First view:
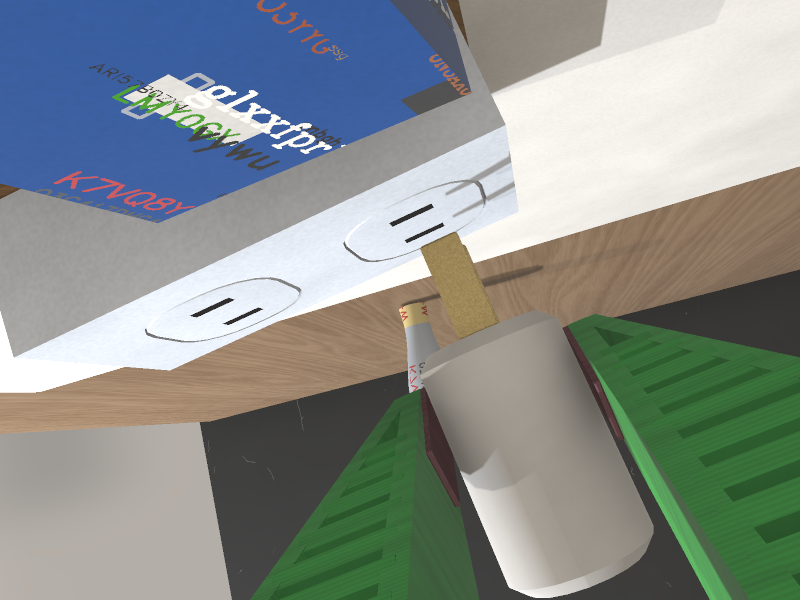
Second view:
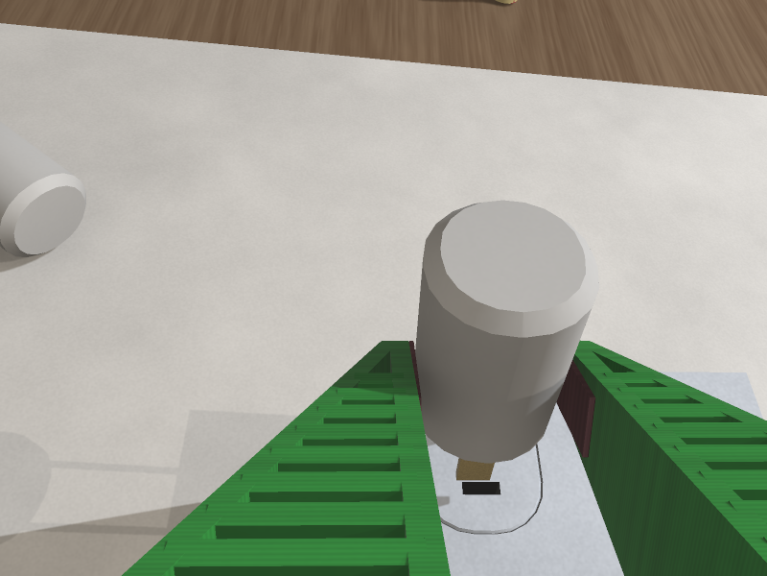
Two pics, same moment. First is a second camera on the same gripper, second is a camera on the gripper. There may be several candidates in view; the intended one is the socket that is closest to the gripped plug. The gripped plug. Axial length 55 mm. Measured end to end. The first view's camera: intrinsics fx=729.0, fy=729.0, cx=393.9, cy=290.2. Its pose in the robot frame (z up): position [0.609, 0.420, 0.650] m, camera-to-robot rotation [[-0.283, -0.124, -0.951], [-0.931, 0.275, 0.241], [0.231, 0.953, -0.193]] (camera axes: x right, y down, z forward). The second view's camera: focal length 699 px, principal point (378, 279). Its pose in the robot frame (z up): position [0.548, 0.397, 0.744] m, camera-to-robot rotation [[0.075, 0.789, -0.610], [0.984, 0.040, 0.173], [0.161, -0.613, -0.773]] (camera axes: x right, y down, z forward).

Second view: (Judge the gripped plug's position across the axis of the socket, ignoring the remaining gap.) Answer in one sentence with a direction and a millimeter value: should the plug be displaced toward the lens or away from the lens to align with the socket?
It should be displaced 0.8 mm away from the lens.
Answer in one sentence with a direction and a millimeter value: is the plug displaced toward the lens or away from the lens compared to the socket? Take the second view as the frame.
It is displaced 0.8 mm toward the lens.
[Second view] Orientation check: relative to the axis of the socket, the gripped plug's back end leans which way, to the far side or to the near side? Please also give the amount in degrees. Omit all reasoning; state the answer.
3° to the far side
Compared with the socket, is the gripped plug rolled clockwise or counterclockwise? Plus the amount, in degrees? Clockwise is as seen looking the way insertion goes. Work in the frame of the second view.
1° counterclockwise
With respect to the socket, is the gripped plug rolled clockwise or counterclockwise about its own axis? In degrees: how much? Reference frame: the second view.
1° counterclockwise
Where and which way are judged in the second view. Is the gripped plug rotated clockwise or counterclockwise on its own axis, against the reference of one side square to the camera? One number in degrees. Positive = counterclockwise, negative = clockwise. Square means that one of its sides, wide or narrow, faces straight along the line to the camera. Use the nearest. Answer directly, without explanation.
16
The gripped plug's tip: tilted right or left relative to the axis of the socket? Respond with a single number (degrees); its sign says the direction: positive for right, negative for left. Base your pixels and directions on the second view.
1
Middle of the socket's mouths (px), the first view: (418, 224)
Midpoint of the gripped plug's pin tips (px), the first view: (443, 245)
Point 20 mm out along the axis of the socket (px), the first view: (465, 333)
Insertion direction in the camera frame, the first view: [-0.38, -0.90, 0.22]
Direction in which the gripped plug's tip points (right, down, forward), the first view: [-0.38, -0.91, 0.17]
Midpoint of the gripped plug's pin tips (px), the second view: (469, 446)
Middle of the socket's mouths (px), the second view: (478, 457)
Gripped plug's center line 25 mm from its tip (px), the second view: (485, 375)
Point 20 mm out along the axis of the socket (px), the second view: (491, 410)
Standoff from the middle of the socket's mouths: 5.1 mm
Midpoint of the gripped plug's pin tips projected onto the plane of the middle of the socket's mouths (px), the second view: (466, 457)
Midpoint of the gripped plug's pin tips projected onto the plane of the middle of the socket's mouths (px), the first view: (431, 218)
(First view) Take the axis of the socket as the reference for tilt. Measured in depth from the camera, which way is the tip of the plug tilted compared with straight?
Toward the camera
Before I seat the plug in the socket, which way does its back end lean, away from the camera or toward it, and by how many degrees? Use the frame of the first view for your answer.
Away from the camera, by 3 degrees.
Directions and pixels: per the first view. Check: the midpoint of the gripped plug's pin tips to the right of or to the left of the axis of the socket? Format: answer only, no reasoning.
Right
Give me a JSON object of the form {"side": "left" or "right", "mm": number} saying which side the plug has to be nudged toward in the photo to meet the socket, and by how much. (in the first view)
{"side": "left", "mm": 2.4}
